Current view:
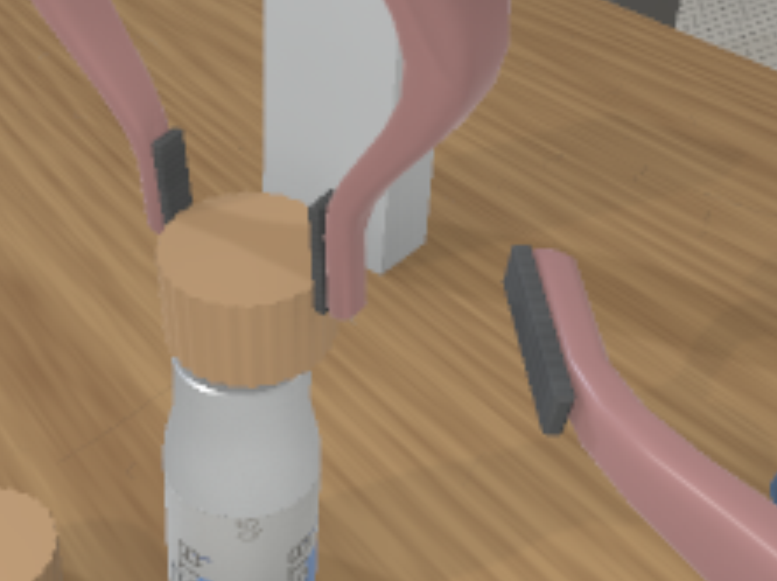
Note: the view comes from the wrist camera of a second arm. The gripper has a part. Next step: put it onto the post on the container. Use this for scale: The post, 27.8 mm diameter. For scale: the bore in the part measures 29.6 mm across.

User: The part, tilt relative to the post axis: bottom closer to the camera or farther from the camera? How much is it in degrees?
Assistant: 6.0 deg farther

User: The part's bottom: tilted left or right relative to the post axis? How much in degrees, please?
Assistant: 2.2 deg right
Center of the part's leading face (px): (250, 324)
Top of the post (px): (241, 350)
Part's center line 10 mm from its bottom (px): (248, 285)
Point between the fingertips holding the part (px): (252, 268)
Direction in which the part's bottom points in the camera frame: [0.03, 0.81, 0.59]
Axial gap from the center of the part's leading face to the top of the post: 7 mm
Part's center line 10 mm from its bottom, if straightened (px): (250, 282)
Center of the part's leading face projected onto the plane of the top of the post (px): (250, 355)
